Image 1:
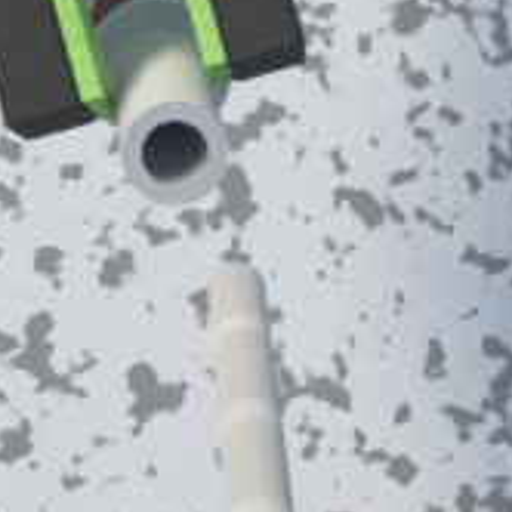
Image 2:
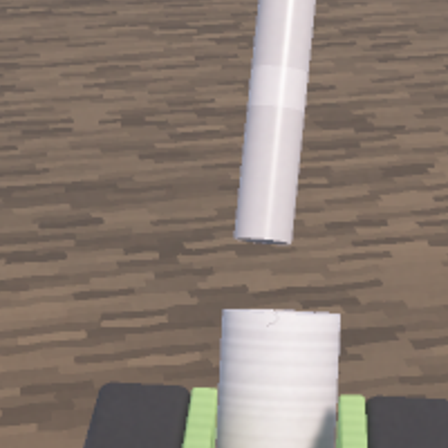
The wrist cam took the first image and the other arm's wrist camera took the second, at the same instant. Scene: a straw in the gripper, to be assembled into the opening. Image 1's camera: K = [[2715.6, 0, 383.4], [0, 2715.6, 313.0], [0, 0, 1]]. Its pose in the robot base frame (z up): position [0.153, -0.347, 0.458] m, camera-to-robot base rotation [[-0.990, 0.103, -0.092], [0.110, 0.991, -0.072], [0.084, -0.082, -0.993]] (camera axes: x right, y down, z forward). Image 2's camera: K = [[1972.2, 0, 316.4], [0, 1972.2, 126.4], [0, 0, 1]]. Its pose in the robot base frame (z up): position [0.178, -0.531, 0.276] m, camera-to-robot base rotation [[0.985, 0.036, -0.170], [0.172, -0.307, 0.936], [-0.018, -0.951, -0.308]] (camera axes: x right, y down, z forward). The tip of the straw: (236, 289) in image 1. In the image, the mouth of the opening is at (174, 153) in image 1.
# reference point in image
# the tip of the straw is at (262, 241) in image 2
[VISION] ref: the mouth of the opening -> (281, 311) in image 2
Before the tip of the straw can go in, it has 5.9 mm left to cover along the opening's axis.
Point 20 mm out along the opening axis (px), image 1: (185, 210)
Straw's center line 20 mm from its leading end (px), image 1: (245, 377)
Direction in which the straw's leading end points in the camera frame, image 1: [-0.09, -0.38, 0.92]
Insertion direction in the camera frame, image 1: [-0.12, -0.30, 0.95]
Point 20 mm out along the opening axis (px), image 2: (293, 74)
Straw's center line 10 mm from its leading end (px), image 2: (273, 132)
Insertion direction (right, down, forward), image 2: [-0.05, 1.00, -0.07]
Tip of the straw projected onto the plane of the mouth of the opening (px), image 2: (259, 306)
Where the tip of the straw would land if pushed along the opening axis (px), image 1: (232, 271)
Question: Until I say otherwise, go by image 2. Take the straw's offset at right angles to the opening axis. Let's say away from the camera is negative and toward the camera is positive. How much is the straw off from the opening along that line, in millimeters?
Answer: -12.4 mm
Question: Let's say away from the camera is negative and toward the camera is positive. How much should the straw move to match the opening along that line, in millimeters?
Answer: +12.4 mm
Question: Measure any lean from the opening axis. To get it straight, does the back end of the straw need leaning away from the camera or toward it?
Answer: Toward the camera
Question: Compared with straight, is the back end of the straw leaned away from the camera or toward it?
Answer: Away from the camera
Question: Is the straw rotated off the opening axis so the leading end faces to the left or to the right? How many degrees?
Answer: 3° left
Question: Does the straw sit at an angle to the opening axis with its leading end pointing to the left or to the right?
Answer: Left
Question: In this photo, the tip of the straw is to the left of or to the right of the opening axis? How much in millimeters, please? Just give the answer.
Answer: 2.0 mm left
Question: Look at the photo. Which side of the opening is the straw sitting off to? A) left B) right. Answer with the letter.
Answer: A
